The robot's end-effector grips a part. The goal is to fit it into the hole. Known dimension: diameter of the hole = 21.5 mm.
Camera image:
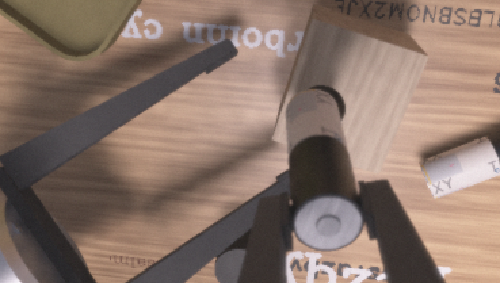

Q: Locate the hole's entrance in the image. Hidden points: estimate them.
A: (320, 109)
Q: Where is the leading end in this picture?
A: (311, 112)
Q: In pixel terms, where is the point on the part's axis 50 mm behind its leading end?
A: (322, 184)
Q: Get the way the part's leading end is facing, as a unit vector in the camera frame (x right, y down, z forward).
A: [0.01, -0.50, 0.87]
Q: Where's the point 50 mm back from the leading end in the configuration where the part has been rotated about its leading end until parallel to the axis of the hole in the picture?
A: (309, 161)
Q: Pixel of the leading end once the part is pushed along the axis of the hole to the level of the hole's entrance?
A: (312, 98)
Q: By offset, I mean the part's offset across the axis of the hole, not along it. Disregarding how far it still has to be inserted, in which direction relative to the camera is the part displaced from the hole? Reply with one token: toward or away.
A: toward
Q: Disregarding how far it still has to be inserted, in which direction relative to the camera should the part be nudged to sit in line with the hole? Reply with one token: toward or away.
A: away
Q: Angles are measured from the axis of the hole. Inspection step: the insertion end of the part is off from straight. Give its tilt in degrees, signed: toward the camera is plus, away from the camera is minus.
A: 10°
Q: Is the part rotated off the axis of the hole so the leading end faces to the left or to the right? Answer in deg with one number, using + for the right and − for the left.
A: -5
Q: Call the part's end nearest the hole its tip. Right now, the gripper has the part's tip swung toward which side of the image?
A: Left
